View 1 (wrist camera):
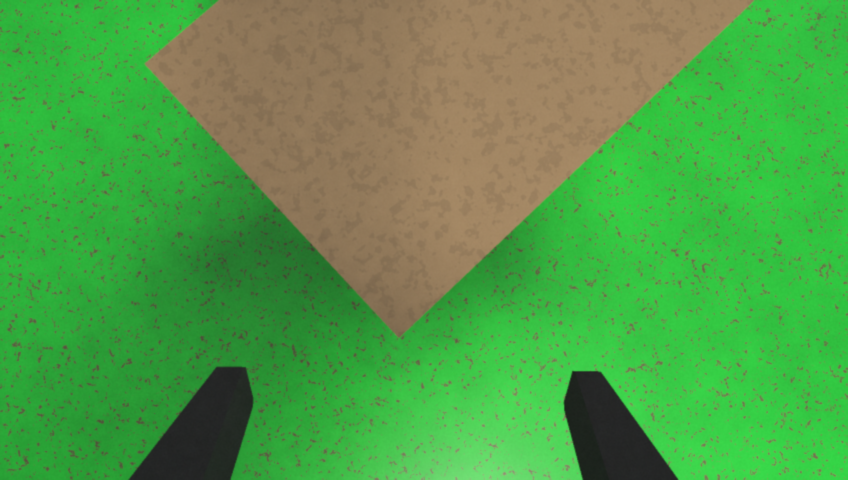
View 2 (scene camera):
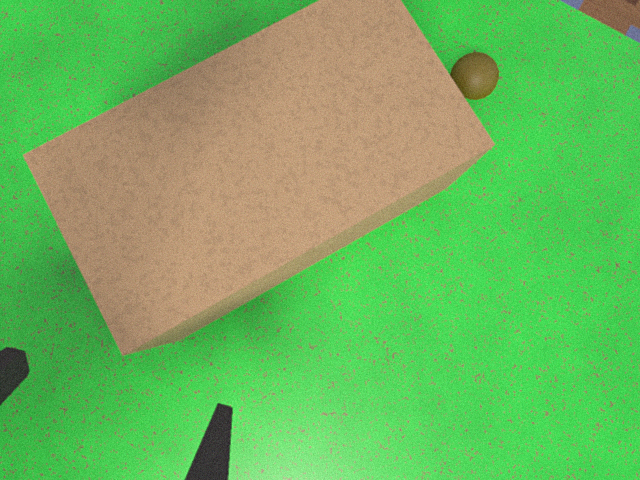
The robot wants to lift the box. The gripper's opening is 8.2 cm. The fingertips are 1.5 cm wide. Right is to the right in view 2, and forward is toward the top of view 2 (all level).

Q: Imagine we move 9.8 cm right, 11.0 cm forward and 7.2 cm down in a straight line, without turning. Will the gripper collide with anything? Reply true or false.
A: true
